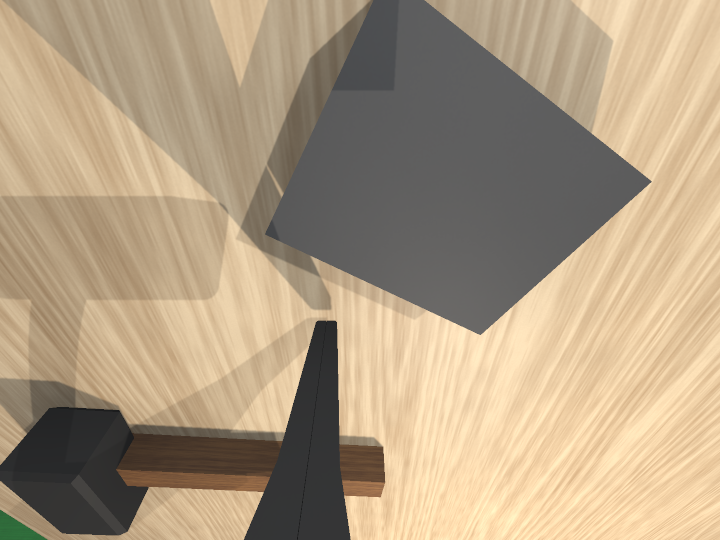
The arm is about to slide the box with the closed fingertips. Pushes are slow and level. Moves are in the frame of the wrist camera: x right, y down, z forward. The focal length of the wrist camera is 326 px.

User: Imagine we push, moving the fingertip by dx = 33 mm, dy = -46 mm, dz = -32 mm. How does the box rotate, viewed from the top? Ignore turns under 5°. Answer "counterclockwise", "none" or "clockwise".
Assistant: none

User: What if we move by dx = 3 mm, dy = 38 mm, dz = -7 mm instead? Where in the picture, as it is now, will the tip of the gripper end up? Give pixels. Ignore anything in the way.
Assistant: (332, 414)
